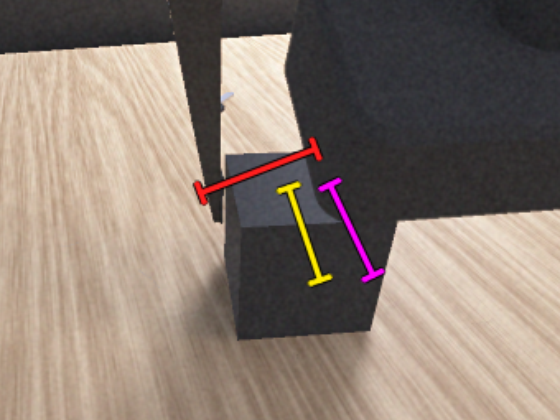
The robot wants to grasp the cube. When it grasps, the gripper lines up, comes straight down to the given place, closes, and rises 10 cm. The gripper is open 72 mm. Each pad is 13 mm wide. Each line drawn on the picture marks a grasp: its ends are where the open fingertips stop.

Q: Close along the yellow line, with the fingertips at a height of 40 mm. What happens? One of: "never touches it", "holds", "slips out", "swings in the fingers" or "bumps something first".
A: holds
